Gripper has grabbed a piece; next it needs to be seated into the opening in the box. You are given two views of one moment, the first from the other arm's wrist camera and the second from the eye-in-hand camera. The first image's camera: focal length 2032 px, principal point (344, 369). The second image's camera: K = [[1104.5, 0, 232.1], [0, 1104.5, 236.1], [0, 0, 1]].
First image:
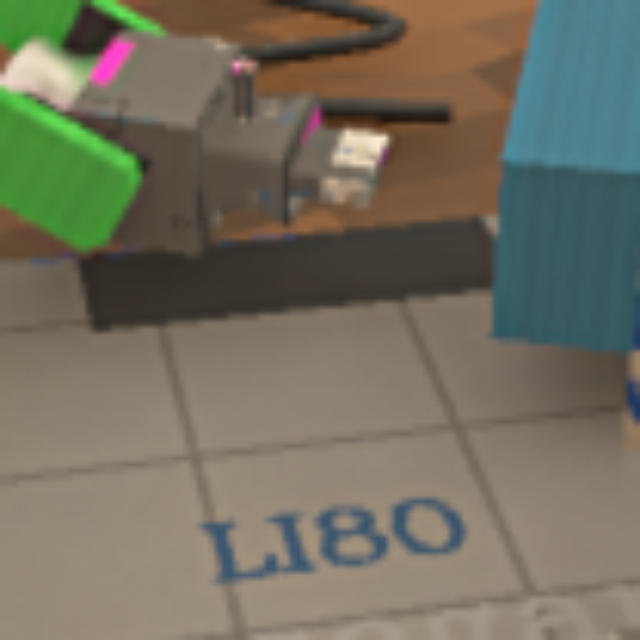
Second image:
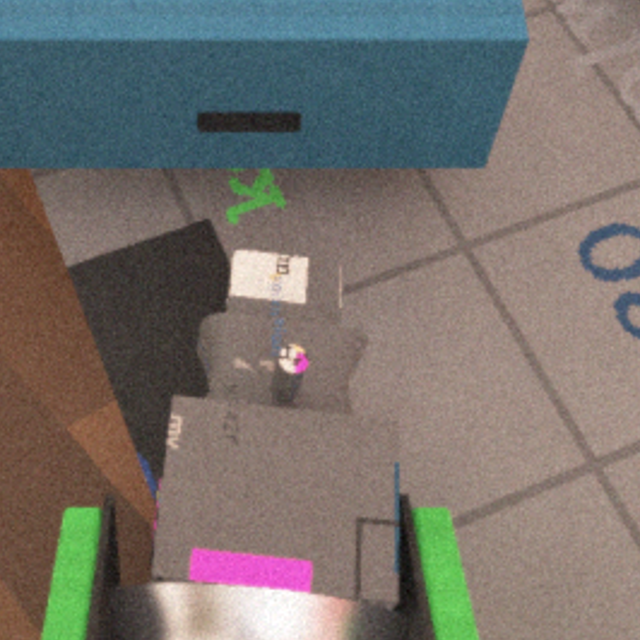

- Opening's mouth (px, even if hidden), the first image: (519, 154)
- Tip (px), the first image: (377, 170)
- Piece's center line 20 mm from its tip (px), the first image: (237, 151)
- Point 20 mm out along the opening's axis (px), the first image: (374, 141)
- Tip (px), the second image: (286, 263)
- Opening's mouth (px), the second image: (249, 122)
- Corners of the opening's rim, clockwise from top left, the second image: (196, 112), (301, 112), (300, 132), (197, 132)
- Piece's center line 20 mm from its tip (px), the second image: (275, 424)
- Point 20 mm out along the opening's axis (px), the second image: (250, 262)
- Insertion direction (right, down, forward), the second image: [0.00, -0.86, 0.51]
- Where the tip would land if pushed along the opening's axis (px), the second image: (282, 133)
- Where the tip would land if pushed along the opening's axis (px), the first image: (515, 183)

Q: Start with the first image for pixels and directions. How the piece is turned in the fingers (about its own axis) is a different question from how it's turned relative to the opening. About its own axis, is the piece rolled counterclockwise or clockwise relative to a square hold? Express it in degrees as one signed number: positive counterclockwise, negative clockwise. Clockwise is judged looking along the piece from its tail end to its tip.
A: -5

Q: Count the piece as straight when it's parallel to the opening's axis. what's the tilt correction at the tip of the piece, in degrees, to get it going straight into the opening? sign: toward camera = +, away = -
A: -4°

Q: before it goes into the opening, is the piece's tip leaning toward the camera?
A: yes

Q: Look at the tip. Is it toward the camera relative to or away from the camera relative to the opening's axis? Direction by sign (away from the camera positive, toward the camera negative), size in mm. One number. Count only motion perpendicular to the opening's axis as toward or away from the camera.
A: -2.7

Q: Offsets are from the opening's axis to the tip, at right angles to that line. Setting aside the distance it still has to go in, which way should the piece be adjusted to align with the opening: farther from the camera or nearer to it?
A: Farther

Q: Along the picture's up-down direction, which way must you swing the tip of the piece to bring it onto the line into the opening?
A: Upward

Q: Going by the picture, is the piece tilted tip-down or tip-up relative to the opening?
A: tip-down

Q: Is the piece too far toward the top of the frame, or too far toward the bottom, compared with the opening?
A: Too far toward the bottom

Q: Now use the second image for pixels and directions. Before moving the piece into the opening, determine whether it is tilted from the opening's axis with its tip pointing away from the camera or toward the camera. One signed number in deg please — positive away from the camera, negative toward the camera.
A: 0
